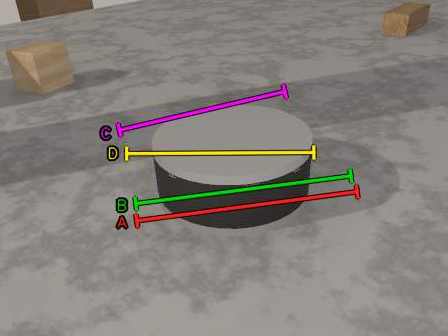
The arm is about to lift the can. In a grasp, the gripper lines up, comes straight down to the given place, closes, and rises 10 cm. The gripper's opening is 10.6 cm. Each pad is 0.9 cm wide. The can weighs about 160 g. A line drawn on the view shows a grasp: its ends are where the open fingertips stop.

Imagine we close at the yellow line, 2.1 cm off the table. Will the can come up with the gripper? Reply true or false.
true
